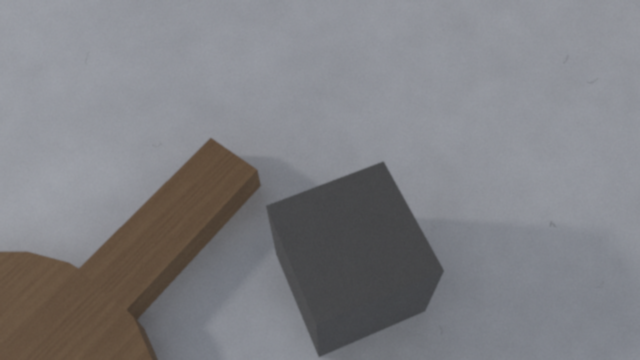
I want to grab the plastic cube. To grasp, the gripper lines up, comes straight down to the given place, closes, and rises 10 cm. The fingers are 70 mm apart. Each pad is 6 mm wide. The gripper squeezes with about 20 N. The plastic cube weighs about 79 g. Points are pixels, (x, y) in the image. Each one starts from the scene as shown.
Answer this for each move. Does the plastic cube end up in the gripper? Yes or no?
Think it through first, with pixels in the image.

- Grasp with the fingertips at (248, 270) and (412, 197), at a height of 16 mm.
Way in: clear.
The fingers overlap it by 28 mm from their tips.
Width at the pads: 44 mm
Once gripped, the pads press on it head-on.
Weight: about 79 g
Center of mass: (350, 261), 16 mm horizontally from the middle of where it's gripped
The pads can hold that.
Answer: Yes

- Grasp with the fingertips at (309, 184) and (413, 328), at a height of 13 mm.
Way in: clear.
The fingers overlap it by 31 mm from their tips.
Width at the pads: 45 mm
Once gripped, the pads press on it about 5° from head-on.
Weight: about 79 g
Center of mass: (350, 261), 7 mm horizontally from the middle of where it's gripped
The pads can hold that.
Answer: Yes
